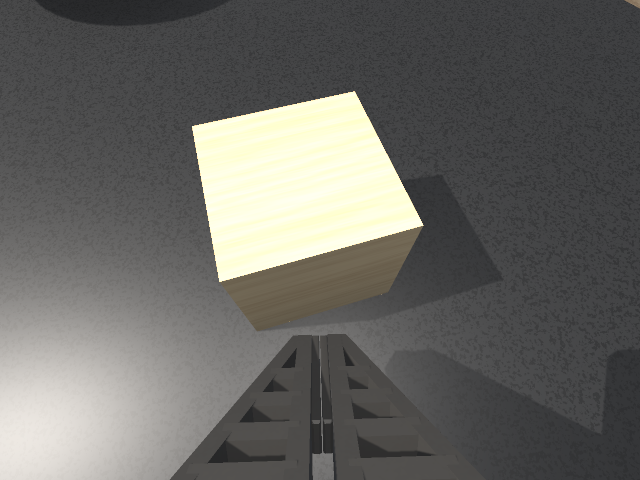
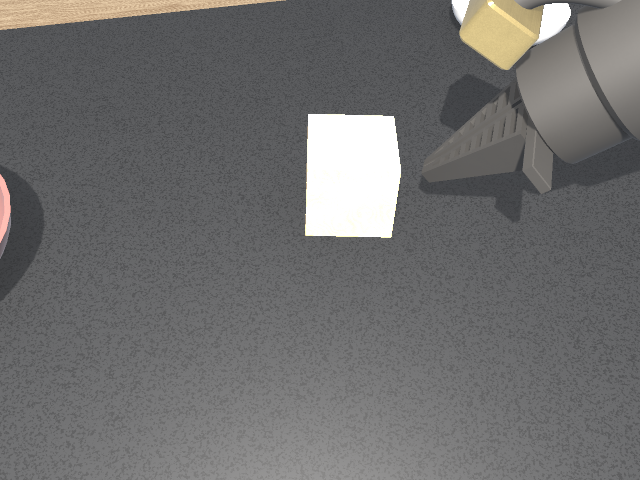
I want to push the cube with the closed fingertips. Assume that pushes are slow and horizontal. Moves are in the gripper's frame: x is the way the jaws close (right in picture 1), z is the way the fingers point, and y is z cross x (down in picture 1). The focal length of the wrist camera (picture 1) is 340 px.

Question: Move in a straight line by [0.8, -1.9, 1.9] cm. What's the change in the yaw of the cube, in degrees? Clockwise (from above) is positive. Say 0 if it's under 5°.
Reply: -8

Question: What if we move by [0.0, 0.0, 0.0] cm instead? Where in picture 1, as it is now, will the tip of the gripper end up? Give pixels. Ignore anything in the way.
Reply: [321, 347]

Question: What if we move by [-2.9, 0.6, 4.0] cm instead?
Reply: [241, 297]

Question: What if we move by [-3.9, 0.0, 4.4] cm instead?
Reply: [213, 280]

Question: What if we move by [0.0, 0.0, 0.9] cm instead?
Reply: [319, 328]
